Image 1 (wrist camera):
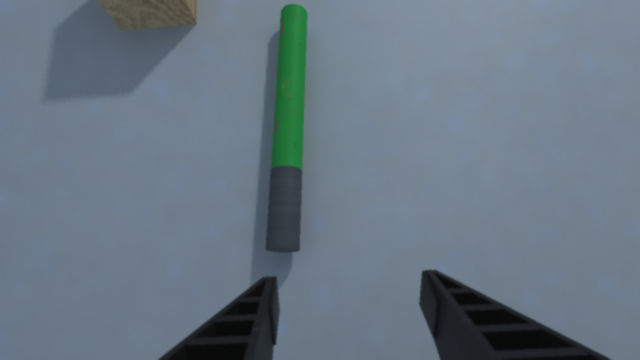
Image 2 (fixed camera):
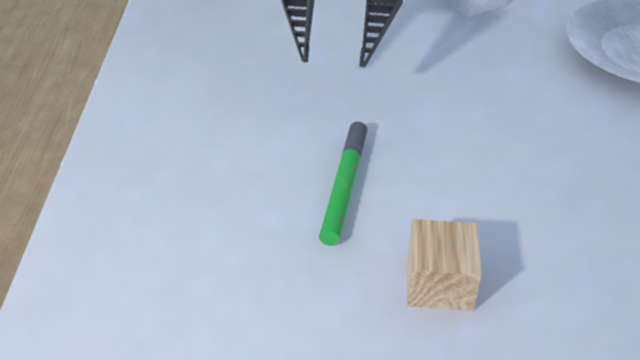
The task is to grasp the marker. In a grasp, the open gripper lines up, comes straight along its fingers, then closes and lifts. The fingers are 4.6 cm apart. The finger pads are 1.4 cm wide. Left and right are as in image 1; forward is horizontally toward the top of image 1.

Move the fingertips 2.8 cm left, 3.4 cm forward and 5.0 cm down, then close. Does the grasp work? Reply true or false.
true
